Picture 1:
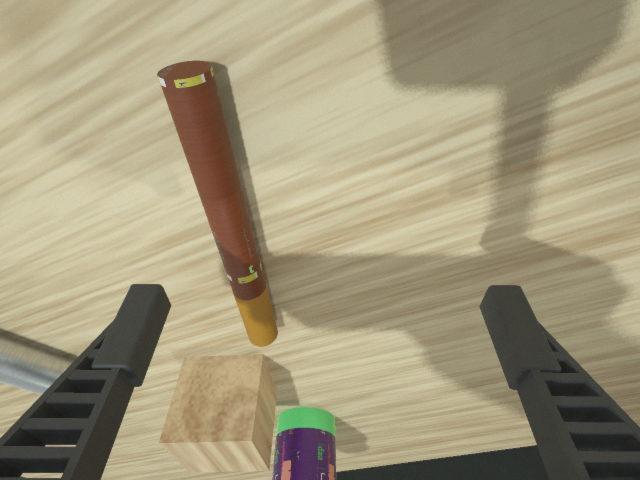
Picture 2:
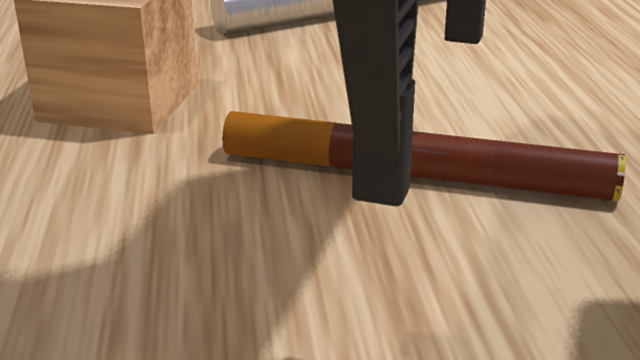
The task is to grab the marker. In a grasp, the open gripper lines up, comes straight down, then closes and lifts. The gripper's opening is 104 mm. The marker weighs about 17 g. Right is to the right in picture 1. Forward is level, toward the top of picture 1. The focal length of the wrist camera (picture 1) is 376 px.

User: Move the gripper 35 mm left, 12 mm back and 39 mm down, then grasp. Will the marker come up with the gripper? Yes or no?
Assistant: Yes

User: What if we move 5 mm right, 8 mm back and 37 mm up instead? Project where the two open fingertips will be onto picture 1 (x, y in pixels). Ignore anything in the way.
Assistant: (150, 421) and (534, 424)

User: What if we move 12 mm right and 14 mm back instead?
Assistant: (211, 320) and (504, 321)

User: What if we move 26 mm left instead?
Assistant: (88, 294) and (402, 295)

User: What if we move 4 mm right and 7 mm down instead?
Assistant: (184, 279) and (486, 280)

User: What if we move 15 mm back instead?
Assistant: (179, 321) and (470, 322)

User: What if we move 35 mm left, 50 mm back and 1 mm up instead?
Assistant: (117, 372) and (364, 374)
